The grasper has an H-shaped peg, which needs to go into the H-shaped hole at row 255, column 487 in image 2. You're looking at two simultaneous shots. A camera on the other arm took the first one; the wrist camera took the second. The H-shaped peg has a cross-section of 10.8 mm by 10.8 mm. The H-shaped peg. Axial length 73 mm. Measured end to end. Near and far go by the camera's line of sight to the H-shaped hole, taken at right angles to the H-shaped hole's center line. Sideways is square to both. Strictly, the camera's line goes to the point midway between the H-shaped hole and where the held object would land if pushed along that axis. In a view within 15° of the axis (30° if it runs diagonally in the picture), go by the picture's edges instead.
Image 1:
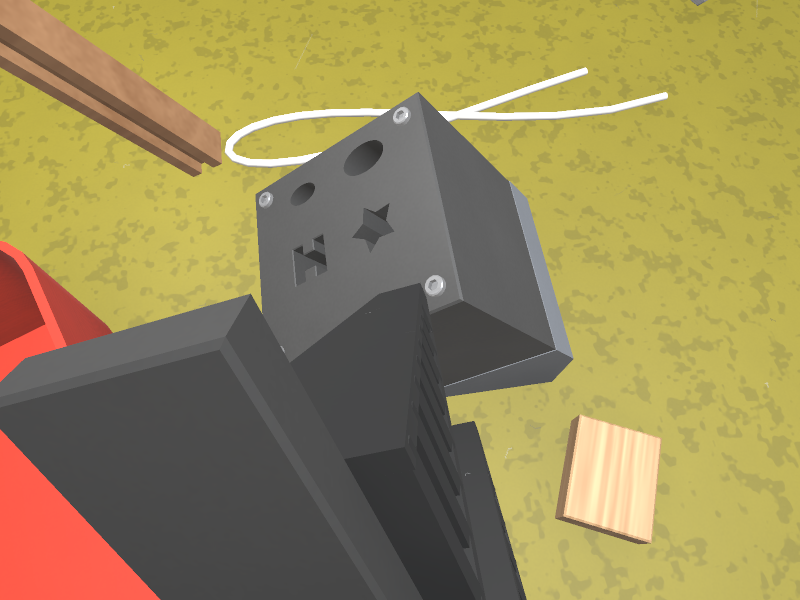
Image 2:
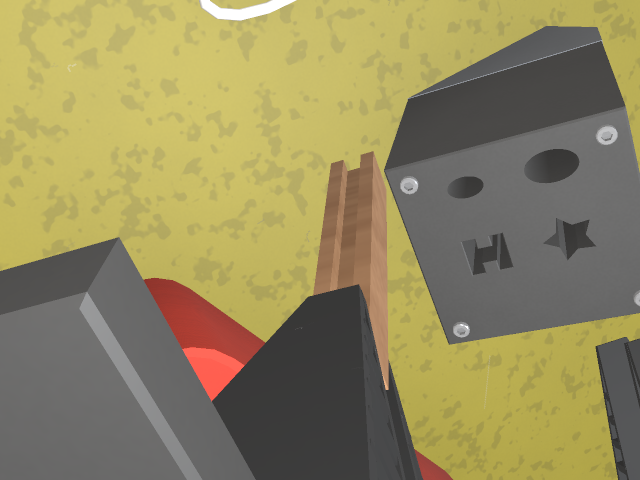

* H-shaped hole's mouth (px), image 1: (309, 260)
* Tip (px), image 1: (208, 155)
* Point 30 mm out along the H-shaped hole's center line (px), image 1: (218, 219)
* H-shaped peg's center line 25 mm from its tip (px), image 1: (136, 110)
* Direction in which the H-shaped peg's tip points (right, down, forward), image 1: [0.44, 0.25, 0.86]
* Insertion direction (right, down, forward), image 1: [0.56, 0.26, 0.78]
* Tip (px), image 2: (358, 175)
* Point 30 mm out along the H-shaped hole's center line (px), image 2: (483, 319)
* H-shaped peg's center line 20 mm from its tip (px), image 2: (356, 215)
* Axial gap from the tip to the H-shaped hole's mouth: 15.5 mm
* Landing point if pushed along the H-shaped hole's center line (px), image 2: (369, 150)
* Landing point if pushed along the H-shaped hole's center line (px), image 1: (249, 177)
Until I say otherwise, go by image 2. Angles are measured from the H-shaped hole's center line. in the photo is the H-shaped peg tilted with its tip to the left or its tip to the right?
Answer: left
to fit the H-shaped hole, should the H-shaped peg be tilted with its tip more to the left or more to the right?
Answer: right
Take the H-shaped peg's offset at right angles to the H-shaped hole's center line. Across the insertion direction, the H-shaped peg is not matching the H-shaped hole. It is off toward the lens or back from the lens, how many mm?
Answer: Toward the lens, 24.7 mm.
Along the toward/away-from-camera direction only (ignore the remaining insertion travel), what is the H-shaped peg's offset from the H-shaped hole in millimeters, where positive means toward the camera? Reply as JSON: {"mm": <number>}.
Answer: {"mm": 24.7}
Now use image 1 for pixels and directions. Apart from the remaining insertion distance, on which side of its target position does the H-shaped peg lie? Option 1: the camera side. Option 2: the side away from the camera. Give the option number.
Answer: 2
